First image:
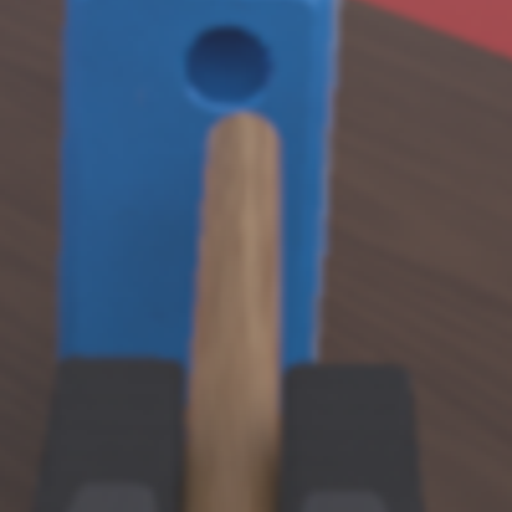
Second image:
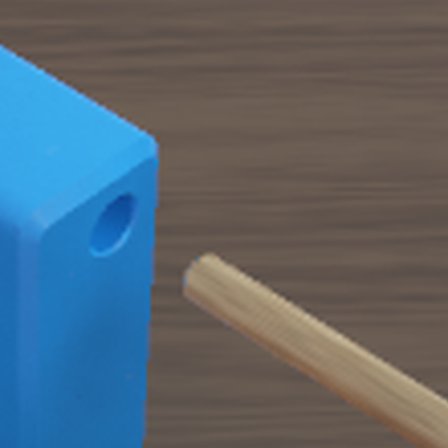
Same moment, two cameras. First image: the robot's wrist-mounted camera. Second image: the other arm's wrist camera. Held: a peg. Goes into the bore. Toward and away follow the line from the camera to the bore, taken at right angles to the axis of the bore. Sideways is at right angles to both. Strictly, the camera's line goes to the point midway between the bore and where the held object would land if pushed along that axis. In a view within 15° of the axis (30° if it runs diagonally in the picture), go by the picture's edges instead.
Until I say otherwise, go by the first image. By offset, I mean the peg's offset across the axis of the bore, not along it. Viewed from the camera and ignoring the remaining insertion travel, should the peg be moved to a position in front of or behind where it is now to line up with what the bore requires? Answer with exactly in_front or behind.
in_front

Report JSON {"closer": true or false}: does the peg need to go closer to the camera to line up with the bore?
{"closer": true}

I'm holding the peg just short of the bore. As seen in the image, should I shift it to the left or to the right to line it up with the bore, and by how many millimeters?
To the left, 1.9 mm
